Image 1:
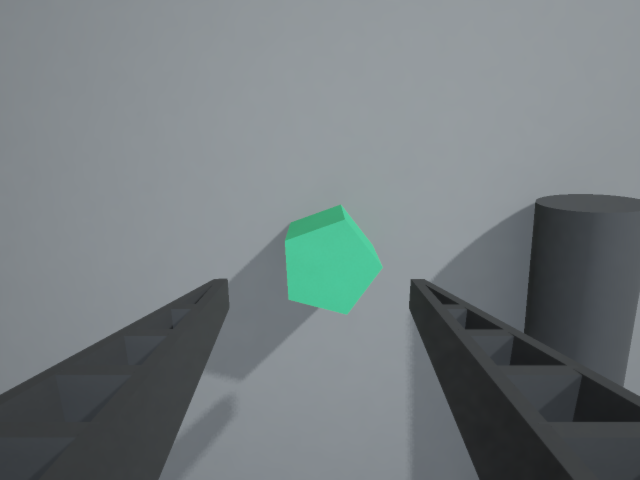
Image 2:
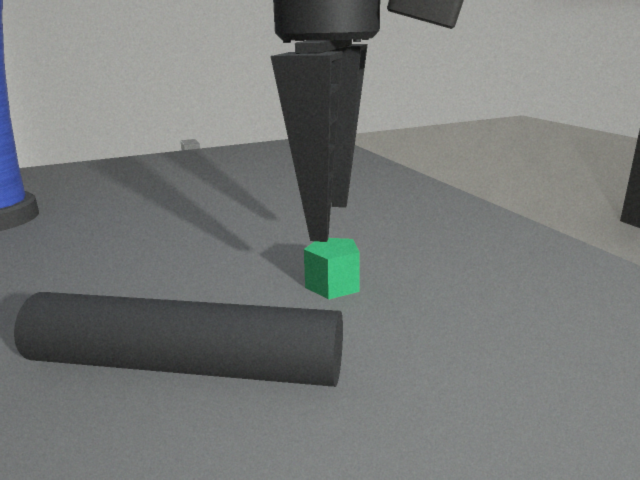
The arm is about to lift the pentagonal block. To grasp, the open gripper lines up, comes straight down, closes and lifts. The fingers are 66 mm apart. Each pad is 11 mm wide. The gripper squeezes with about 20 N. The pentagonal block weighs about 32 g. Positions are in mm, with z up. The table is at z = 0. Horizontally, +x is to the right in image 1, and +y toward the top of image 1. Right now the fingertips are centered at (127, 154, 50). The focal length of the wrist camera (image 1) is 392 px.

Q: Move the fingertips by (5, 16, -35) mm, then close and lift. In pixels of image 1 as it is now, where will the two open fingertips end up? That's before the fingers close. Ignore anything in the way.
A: (255, 227) and (405, 227)

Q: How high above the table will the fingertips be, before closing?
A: 15 mm

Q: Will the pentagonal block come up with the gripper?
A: Yes.

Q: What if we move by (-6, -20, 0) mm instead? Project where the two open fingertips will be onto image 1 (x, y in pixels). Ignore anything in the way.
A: (215, 342) and (389, 342)

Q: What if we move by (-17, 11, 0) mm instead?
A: (180, 264) and (365, 265)
